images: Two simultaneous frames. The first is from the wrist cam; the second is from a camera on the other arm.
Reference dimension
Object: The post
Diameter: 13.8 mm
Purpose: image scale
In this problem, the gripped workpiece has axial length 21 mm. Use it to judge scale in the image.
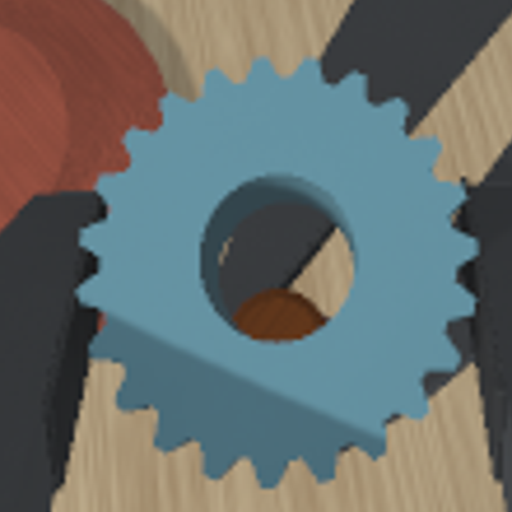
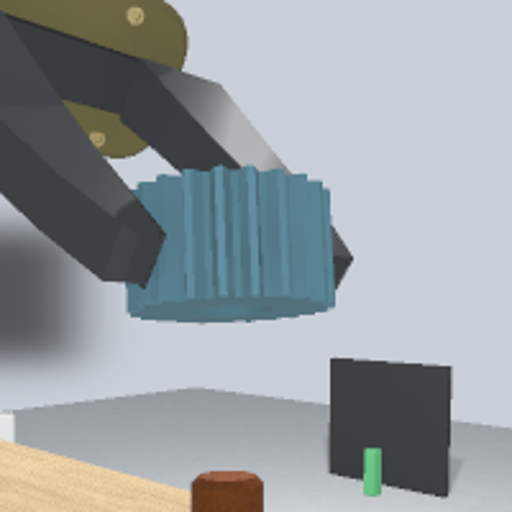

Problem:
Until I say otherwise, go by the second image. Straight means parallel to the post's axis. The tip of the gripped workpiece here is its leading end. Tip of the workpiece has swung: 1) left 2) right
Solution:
2

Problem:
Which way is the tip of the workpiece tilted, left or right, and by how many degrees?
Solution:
Right, 2 degrees

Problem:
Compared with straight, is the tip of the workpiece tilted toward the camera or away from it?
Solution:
The tip is tilted 3° toward the camera.

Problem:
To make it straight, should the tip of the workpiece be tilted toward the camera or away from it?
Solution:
The tip should be tilted 3° away from the camera.

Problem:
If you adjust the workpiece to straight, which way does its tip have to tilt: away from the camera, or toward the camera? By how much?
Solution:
Away from the camera, 3 degrees

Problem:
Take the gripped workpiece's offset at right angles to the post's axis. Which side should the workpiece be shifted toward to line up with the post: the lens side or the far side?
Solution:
the far side

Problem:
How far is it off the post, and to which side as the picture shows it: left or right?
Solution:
0.8 mm to the right

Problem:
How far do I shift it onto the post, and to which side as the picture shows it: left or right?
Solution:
0.8 mm to the left

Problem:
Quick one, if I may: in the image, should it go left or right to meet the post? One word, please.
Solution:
left
